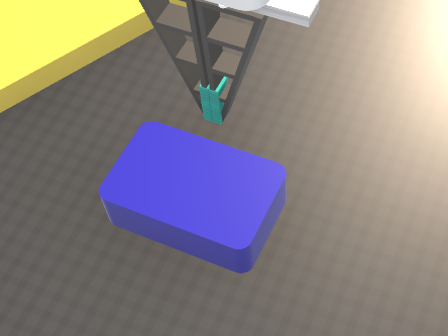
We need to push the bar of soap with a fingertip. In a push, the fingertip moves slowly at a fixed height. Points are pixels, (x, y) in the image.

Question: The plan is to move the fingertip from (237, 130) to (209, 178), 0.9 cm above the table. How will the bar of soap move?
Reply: It slides along with almost no turn.
